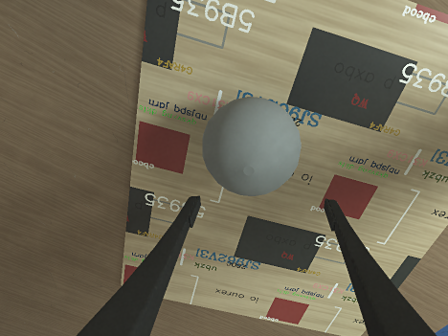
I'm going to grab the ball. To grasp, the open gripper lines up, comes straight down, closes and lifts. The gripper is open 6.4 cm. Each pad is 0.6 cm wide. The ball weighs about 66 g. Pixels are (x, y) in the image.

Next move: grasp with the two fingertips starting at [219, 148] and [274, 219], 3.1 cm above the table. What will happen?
A finger hits the ball on the way in.
